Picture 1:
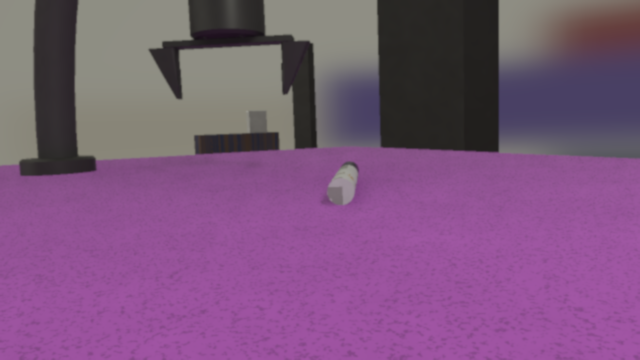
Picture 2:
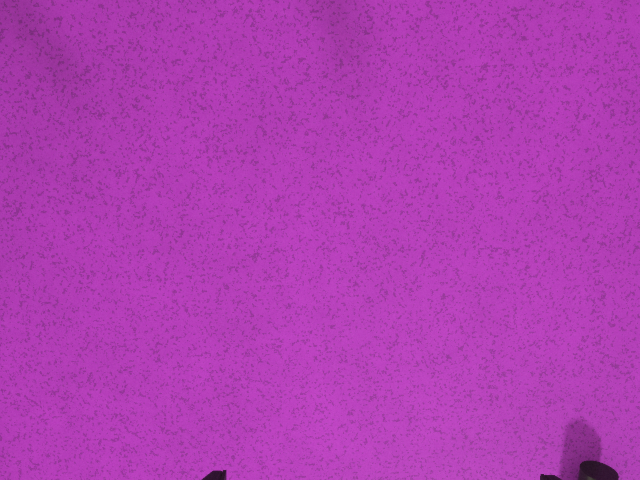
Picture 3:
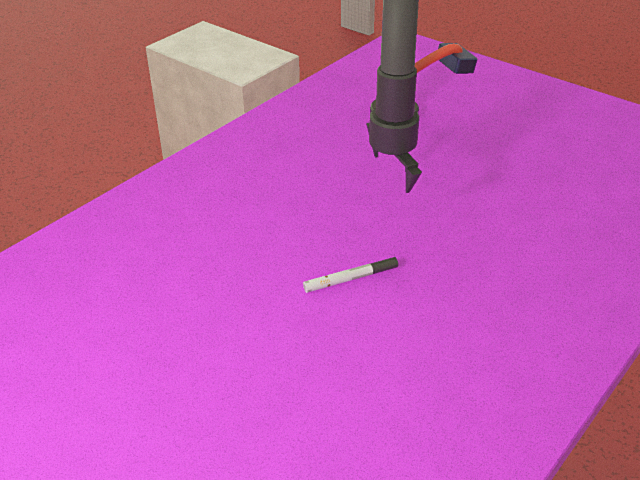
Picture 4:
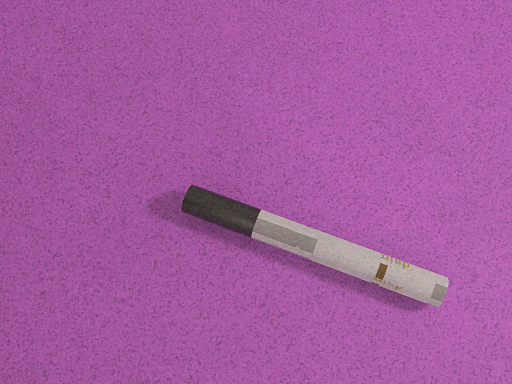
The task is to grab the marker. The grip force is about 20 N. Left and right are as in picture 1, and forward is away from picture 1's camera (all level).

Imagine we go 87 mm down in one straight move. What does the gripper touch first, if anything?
The table
